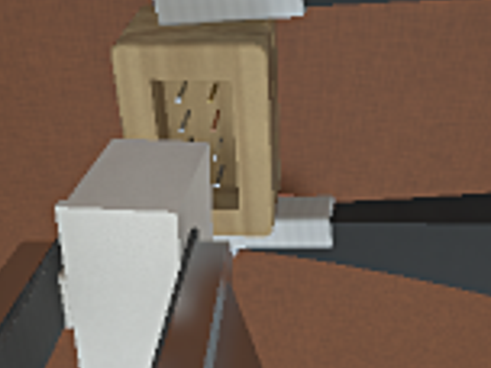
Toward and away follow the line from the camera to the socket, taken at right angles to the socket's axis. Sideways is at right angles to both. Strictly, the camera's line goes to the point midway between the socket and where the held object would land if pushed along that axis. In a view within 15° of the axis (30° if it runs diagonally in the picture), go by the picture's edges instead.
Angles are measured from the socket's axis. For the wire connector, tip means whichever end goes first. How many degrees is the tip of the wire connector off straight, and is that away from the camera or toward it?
4°, away from the camera
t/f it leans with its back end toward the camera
true
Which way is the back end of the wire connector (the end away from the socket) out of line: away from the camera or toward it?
Toward it
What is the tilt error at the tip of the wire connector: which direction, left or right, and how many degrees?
Right, 3°
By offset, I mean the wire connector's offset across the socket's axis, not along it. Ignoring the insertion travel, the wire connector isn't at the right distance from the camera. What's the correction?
Move it farther from the camera.
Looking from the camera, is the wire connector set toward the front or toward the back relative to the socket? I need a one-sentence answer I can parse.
It is set toward the front.
